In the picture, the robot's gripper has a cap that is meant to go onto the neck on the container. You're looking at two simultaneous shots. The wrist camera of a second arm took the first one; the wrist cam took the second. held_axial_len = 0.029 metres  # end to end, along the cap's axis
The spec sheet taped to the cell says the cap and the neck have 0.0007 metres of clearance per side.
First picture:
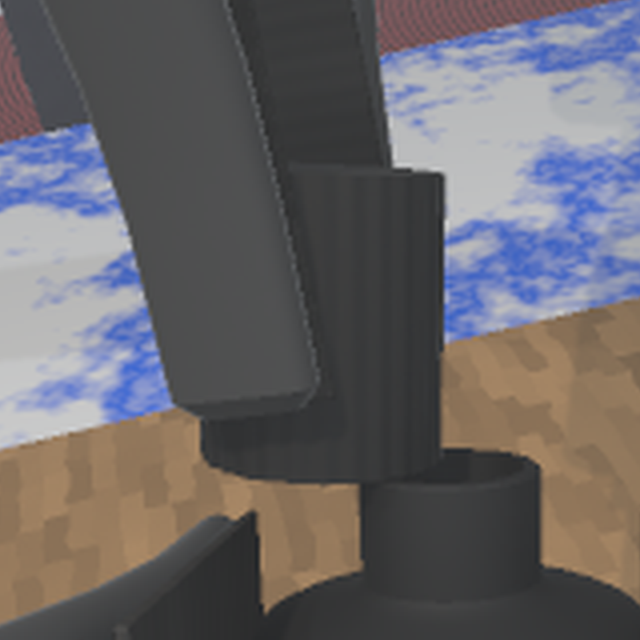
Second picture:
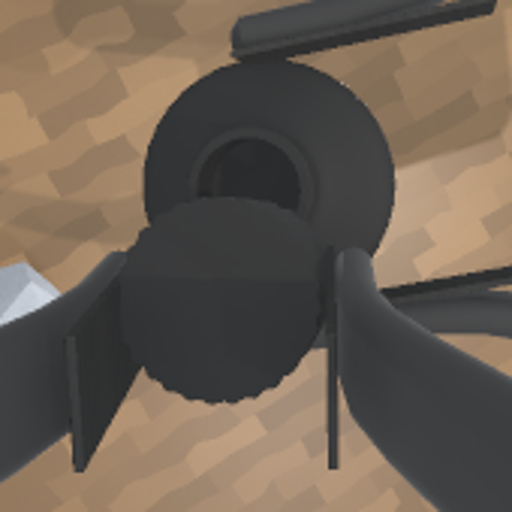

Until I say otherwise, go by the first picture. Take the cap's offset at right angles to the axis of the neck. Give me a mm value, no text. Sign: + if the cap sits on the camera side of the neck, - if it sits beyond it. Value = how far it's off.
-4
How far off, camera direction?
4 mm too far from the camera.
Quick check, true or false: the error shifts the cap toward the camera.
False
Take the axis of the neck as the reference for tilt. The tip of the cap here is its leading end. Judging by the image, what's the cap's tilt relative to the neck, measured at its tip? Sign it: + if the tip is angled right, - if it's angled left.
-2°
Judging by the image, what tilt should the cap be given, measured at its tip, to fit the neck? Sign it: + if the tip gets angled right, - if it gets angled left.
2°
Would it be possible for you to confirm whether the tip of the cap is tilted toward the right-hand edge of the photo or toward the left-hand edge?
It is tilted toward the left-hand edge.
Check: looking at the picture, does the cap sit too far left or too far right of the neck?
Too far left
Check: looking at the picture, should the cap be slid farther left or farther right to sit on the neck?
Farther right
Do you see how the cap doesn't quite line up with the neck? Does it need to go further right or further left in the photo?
It needs to go further right.
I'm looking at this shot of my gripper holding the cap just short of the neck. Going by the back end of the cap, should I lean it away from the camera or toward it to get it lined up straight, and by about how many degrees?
Away from the camera, 3°
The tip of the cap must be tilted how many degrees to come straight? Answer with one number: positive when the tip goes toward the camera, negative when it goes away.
+3°
